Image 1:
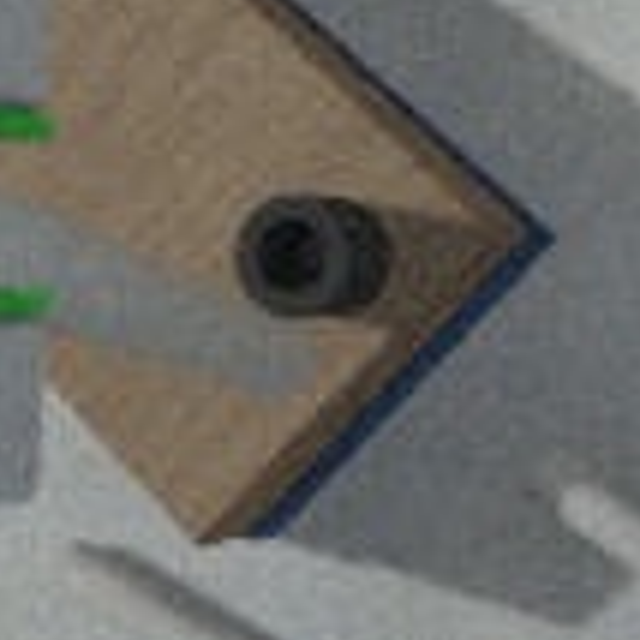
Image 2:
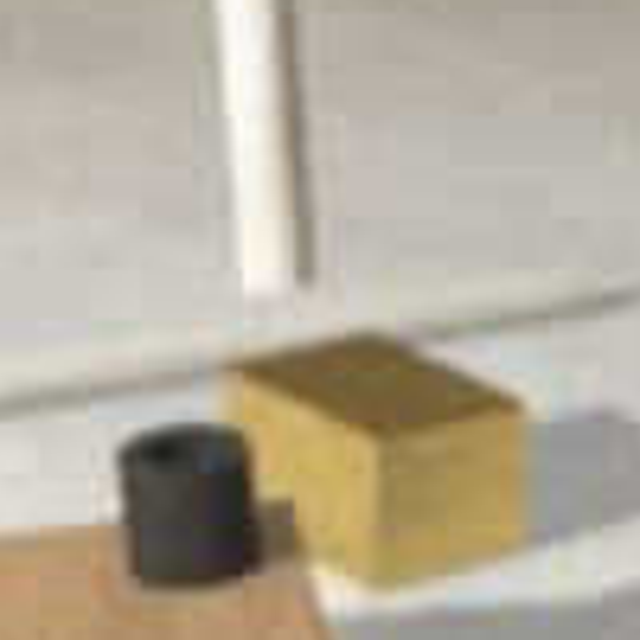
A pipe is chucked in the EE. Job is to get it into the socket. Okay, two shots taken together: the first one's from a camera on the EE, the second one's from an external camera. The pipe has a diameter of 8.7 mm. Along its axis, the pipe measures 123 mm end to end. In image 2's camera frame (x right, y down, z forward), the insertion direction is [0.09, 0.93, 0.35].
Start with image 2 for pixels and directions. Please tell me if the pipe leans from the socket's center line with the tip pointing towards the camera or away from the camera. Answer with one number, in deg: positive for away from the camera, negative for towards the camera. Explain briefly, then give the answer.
If it were straight, the pipe would be seen about 70° from end-on
It's seen about 82° from end-on
Its rear end leans 82 - 70 = 12° away from the camera, so its tip points towards the camera
Final answer: -12
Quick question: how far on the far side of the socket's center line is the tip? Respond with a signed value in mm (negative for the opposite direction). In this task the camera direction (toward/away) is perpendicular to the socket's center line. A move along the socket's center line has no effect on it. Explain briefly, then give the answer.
Image 2: tip at (281, 285), socket at (182, 447)
Image 1: tip at (277, 362), socket at (291, 256)
Let g be the gap along the axis, d the offset away from image 2's camera, and s the offset to the right in image 2
s ≈ 13.5 mm
In image 2 it looks 17.3 mm out along the axis: 0.93 g + 0.37 d - 0.01 s = 17.3
In image 1 it looks 1.3 mm out along the axis: 0.36 g - 0.65 d - 0.67 s = 1.3
Solving: g = 20.6 mm, d = -4.5 mm
Final answer: -4.5
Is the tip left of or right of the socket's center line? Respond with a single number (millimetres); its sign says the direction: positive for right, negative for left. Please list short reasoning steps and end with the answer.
Tip at (281, 285), socket at (182, 447)
Gap along the axis ≈ 20.6 mm
Pushed straight in, it lands at (297, 449)
Its miss has a component of 114.0 px right
Scale that way ≈ 8.46 px/mm
Offset = 114.0 / 8.46 = 13.5 mm
Final answer: +13.5
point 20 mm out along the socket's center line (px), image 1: (230, 254)
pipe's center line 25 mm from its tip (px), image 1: (225, 342)
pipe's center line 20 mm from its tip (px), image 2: (267, 114)
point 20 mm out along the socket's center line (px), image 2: (165, 289)
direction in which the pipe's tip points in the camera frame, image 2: [0.08, 0.99, 0.15]
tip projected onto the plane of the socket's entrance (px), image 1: (337, 356)
